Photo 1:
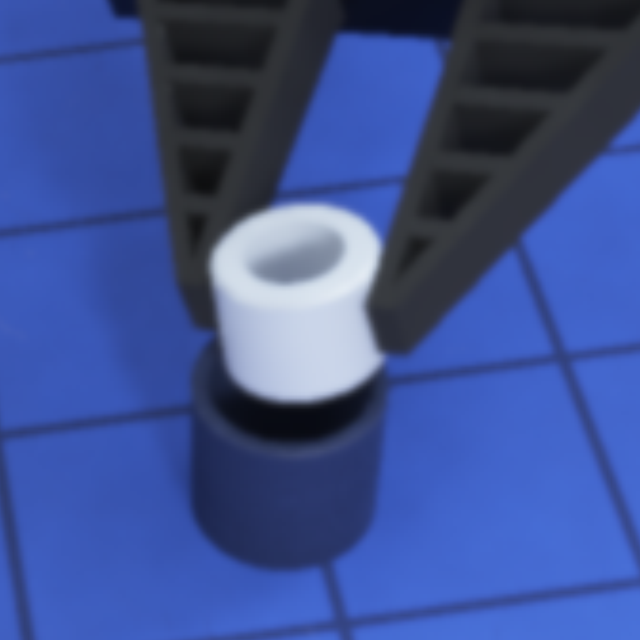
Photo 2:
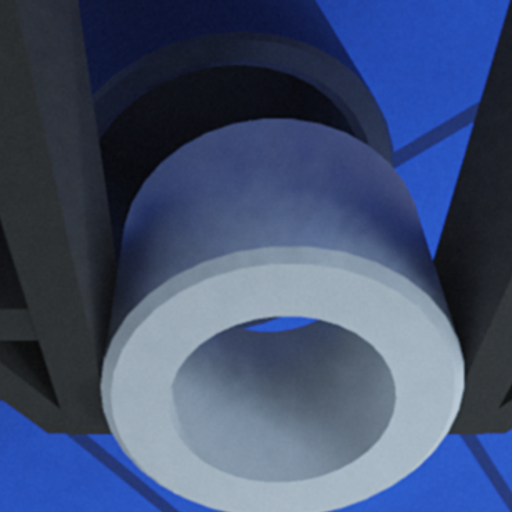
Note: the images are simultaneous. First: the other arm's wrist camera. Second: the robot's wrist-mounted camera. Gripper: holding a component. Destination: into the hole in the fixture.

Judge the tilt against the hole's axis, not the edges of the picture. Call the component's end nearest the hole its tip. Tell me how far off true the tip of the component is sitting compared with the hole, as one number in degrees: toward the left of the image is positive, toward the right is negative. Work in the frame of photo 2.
-9°
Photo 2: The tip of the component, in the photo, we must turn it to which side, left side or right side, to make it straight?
left
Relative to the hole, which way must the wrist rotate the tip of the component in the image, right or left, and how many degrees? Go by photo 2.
Left, 9 degrees
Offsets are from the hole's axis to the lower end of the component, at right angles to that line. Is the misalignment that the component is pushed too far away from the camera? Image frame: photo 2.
Yes
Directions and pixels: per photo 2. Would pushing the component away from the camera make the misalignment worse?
Yes
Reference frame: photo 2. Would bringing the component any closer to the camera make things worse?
No
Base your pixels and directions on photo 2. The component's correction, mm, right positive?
-2.0 mm
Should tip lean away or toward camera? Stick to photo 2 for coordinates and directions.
toward
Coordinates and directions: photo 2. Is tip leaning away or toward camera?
away
